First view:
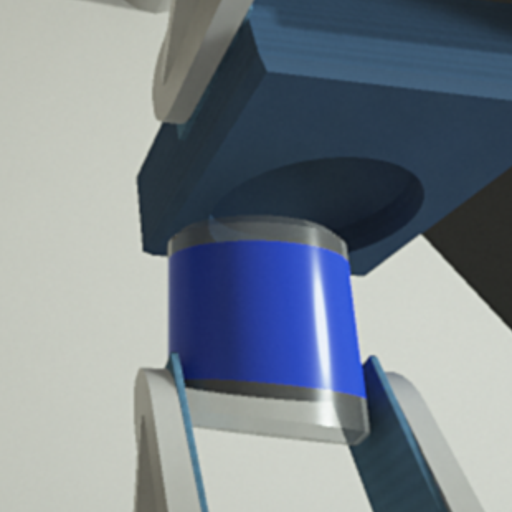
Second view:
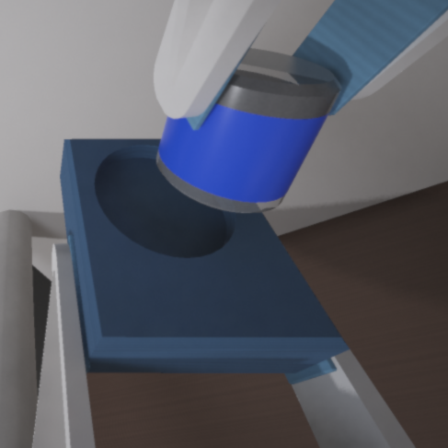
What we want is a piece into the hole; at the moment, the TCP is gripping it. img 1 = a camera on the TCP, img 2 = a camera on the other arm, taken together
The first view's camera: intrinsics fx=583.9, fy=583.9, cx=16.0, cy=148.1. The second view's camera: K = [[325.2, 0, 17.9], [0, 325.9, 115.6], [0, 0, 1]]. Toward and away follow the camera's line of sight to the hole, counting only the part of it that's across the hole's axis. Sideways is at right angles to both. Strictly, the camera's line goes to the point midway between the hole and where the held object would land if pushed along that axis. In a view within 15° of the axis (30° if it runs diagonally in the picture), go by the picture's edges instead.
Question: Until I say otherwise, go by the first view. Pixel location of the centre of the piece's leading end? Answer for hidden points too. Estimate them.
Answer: [252, 239]

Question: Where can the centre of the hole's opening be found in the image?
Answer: [310, 216]

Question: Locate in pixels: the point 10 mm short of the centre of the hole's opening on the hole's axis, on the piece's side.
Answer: [323, 258]

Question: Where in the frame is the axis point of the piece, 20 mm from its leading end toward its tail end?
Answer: [258, 340]

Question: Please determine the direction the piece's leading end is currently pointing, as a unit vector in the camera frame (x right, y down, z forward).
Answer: [0.11, -0.90, 0.42]

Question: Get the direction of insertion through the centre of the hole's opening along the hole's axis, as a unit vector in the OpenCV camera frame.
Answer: [0.06, -0.79, 0.61]

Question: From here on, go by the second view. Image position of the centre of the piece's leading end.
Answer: [213, 177]

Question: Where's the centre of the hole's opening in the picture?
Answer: [161, 192]

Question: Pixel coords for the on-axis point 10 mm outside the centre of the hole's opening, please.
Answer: [171, 172]

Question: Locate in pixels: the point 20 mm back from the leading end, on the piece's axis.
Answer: [235, 118]

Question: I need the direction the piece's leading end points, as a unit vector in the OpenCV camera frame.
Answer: [-0.03, 0.88, 0.47]

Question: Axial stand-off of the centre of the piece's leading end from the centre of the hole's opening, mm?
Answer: 6.8 mm

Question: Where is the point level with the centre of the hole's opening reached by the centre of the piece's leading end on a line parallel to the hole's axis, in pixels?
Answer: [205, 191]

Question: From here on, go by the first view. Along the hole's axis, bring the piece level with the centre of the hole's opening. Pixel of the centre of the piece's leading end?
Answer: [245, 210]

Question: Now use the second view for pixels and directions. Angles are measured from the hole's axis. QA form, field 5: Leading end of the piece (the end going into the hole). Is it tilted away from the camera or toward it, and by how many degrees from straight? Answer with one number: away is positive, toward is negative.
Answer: -11°

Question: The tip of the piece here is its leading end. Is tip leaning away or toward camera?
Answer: toward

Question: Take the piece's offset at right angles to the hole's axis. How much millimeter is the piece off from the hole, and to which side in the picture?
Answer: 10.3 mm to the right

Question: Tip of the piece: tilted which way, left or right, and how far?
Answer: 7° to the right

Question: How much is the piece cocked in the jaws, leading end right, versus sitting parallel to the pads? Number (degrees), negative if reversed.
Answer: -6

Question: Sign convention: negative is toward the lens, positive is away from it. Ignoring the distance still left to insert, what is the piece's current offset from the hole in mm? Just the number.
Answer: 9.3

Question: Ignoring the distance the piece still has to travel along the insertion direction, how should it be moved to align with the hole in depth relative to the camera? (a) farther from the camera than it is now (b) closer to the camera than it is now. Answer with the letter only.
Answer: b
